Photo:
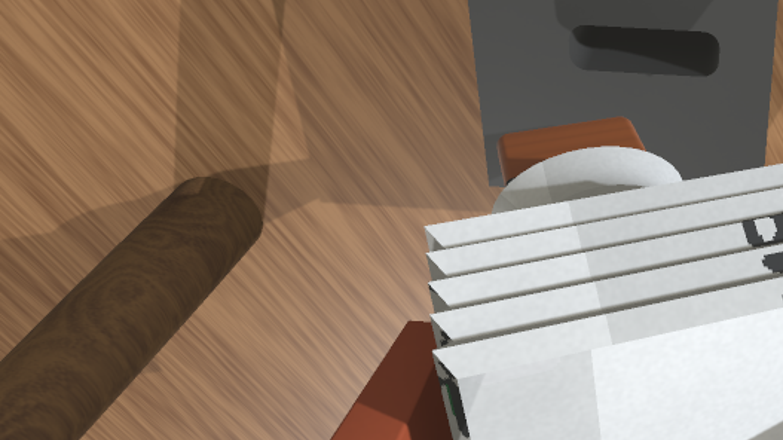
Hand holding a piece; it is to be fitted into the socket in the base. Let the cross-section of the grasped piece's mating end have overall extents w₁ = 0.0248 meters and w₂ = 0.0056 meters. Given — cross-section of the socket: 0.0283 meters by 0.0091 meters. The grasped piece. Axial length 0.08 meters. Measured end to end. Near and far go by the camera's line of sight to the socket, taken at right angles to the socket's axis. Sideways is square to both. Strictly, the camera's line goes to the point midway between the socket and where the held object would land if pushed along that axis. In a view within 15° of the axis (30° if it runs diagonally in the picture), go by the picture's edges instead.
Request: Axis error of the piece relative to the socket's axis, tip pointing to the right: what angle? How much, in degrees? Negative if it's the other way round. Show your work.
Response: Tip at (565, 137)
50 mm back along its center line: (625, 301)
If it were straight, that would be at (494, 316)
The difference has a component of 118.9 px to the right
At about 7.36 px/mm, that's 118.9 / 7.36 = 16.2 mm
Its back end leans asin(16.2 / 50) = 19° that way, so its tip points to the left
=> -19
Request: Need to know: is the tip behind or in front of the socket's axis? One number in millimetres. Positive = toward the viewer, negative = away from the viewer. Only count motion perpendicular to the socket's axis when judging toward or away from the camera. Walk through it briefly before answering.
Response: Tip at (565, 137), socket at (644, 51)
Gap along the axis ≈ 11.4 mm
Pushed straight in, it lands at (576, 109)
Its miss has a component of 78.0 px away from the viewer
Scale that way ≈ 4.67 px/mm
Offset = 78.0 / 4.67 = 16.7 mm
=> -16.7
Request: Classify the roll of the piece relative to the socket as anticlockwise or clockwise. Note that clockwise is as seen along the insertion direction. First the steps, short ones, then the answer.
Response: Across its tip, its midline runs from (500, 148) to (627, 128)
Matched to the socket, that would run from (500, 145) to (627, 131)
So it's rolled about 3° anticlockwise
=> anticlockwise
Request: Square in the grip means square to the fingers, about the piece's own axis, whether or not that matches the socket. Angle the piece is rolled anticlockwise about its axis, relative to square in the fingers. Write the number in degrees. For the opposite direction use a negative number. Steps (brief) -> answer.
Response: Across its tip, its midline runs from (500, 148) to (627, 128)
Square in the fingers, that would run from (500, 144) to (627, 131)
So it's rolled about 3° anticlockwise
=> 3
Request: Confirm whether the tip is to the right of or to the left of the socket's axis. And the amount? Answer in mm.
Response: 8.4 mm left
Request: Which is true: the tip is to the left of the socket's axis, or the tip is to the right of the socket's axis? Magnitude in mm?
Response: 8.4 mm left
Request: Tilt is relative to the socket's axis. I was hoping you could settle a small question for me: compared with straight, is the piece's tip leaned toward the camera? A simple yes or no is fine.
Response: No
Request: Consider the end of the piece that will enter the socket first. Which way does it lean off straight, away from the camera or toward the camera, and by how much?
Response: Away from the camera, 8°
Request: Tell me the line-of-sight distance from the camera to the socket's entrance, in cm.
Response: 16.5 cm
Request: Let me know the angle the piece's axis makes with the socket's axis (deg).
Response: 20
